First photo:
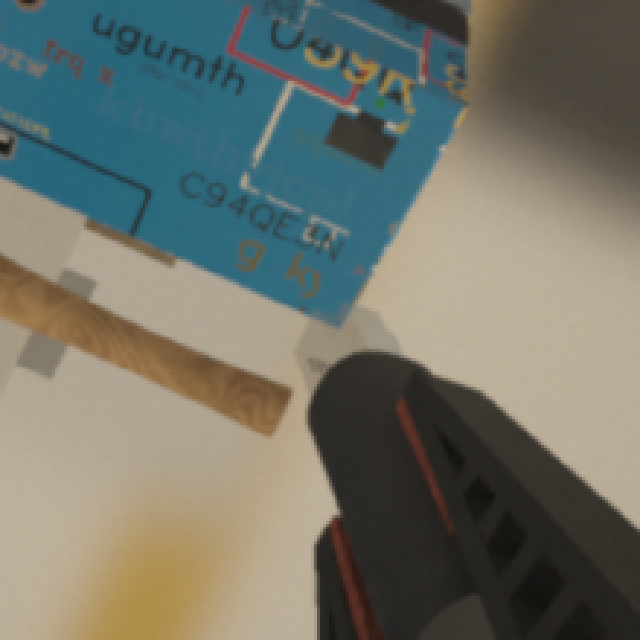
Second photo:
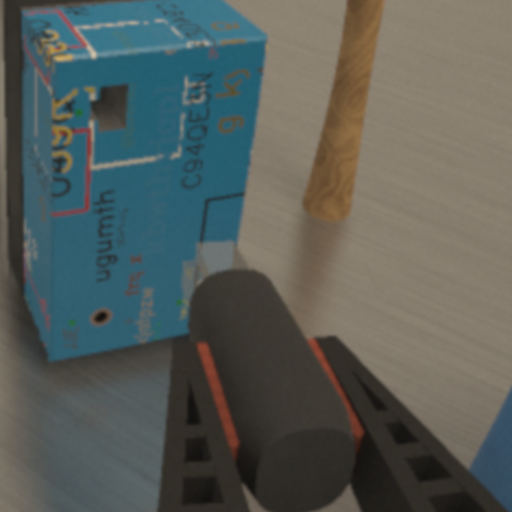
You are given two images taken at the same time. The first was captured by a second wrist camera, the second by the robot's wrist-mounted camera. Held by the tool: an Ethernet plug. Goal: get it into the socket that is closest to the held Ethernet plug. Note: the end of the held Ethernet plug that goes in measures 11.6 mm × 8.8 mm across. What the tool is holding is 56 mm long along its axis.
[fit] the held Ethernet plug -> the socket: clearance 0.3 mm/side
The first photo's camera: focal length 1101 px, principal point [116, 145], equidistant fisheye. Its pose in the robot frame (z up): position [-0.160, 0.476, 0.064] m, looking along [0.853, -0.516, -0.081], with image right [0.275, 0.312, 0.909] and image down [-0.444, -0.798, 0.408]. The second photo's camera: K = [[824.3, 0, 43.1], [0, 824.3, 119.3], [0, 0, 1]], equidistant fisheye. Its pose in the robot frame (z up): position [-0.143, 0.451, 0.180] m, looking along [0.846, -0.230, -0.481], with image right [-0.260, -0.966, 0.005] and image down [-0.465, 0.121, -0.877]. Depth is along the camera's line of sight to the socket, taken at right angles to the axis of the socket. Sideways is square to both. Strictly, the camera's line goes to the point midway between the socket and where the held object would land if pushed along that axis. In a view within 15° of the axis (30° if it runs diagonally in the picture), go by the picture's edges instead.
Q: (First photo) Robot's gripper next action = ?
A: Swing the Ethernet plug's rear end 18° left and 10° away from the camera, pivoting on its tip. Shift the Ethernet plug 3 mm left and 4 mm away from the camera. Then guide it straight in.
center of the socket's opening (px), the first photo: [360, 141]
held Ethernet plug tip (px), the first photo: [343, 341]
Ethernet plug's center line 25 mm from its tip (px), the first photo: [393, 449]
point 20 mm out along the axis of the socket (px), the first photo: [350, 194]
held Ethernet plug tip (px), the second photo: [213, 272]
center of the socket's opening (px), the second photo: [113, 108]
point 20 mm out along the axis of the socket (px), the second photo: [143, 149]
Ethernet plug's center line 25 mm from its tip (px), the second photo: [246, 342]
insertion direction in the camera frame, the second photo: [-0.26, -0.47, 0.85]
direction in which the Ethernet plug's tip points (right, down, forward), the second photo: [-0.01, -0.25, 0.97]
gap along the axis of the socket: 65 mm
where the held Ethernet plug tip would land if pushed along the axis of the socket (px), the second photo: [96, 103]
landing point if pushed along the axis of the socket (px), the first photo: [378, 126]
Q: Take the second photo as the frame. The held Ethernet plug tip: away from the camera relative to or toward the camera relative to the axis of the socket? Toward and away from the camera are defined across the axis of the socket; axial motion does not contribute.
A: toward
